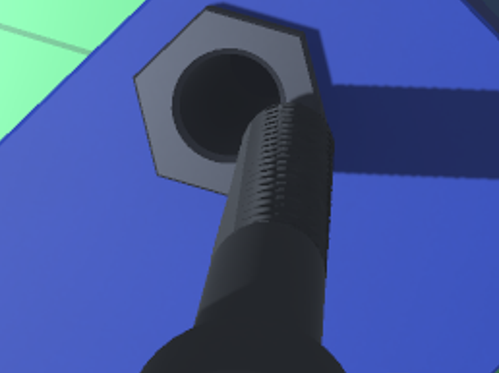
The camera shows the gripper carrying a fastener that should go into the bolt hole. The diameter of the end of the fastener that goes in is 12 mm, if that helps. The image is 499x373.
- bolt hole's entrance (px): (229, 105)
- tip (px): (288, 144)
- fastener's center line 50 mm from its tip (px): (254, 355)
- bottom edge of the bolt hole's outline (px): (228, 157)
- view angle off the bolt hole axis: 14.1°
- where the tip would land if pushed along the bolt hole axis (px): (291, 138)
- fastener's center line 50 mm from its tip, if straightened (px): (224, 273)
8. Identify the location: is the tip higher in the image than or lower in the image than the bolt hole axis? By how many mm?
lower, 4 mm
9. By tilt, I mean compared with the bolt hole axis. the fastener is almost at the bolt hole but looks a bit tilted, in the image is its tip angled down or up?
its tip is angled up.
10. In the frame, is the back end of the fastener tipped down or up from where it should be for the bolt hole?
down
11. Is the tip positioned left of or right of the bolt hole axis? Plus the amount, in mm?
right, 8 mm
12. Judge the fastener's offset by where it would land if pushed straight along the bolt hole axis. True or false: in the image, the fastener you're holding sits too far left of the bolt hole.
False
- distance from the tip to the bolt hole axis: 9 mm
